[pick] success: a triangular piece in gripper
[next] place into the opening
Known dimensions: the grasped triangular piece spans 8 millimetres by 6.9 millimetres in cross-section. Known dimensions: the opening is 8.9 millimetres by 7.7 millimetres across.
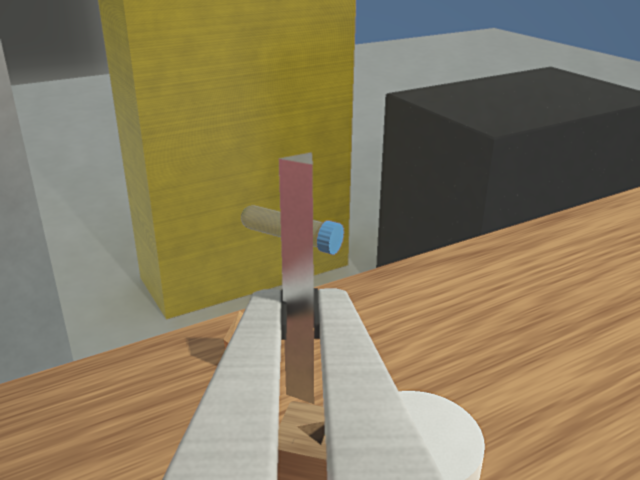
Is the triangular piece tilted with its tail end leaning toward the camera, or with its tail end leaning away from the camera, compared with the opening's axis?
Away

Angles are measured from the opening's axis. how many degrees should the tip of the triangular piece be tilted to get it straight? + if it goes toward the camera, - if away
-3°

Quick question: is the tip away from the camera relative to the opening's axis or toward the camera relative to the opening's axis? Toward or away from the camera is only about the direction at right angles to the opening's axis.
Away

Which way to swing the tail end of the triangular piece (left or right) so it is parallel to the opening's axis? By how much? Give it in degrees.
0°

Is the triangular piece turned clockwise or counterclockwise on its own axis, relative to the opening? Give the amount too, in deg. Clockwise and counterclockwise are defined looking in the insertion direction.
Counterclockwise, 17°

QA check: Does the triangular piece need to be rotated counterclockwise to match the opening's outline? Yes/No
No

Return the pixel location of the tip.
(304, 394)

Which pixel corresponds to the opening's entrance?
(315, 430)

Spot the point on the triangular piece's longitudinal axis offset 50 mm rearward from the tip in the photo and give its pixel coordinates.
(301, 208)

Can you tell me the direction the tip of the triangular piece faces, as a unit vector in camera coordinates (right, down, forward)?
[0.00, 0.91, 0.42]

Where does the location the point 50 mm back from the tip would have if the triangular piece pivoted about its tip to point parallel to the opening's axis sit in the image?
(302, 213)
